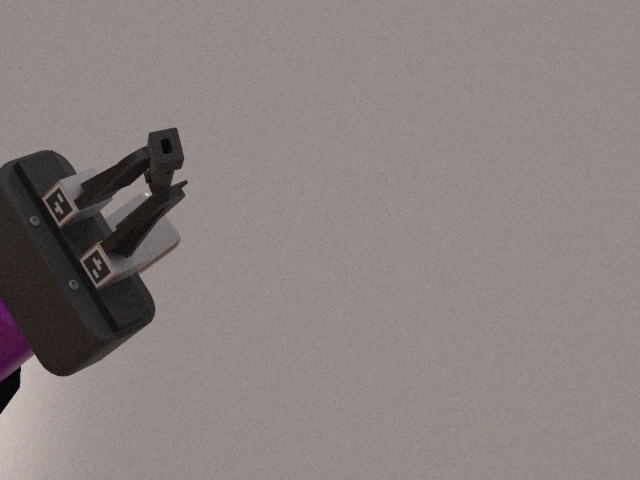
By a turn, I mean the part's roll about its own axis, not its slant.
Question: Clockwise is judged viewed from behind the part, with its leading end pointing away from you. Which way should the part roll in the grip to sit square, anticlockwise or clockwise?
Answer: clockwise
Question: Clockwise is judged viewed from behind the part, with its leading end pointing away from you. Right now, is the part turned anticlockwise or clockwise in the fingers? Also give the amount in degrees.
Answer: anticlockwise, 18°
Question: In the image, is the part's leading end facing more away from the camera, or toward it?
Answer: toward
